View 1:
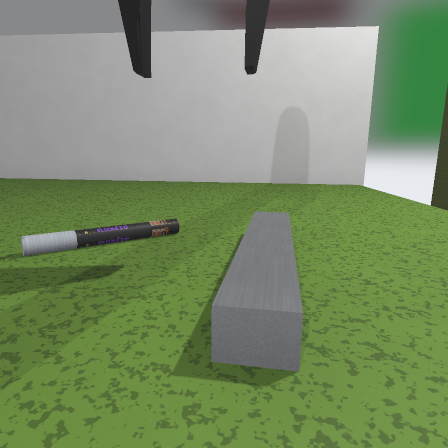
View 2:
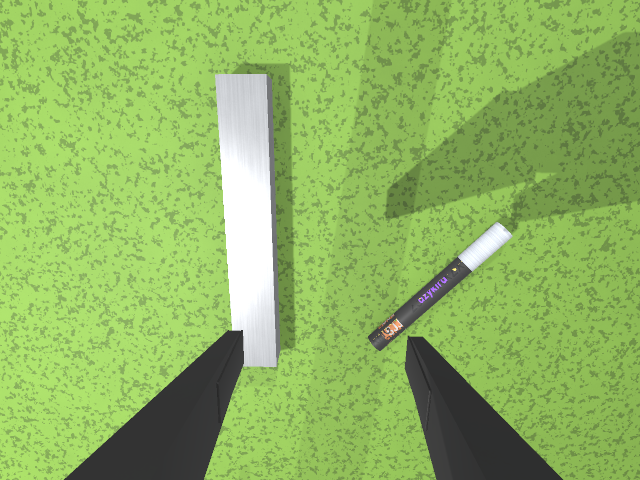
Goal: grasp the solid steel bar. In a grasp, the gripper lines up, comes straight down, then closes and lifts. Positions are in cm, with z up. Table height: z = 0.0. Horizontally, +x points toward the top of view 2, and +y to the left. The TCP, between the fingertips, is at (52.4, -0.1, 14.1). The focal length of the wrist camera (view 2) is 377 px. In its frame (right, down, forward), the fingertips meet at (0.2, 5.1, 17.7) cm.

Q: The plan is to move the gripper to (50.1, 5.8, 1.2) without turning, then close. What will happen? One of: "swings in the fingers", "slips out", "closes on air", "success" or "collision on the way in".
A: swings in the fingers

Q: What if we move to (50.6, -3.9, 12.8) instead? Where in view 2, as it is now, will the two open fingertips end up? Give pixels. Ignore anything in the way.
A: (325, 366) and (474, 372)

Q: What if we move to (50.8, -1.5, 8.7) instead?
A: (287, 323) and (410, 327)

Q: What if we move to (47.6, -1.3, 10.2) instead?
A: (283, 385) and (410, 389)

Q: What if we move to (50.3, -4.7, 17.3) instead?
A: (343, 439) and (536, 446)
